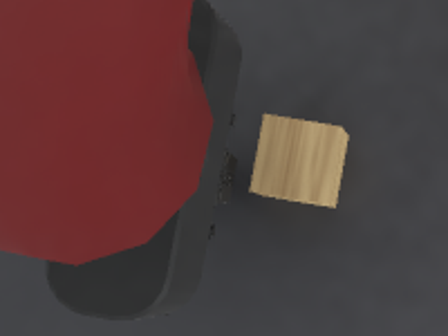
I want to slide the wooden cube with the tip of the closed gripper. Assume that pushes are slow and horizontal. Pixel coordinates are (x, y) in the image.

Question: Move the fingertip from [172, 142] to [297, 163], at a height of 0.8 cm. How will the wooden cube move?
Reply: It slides along with almost no turn.
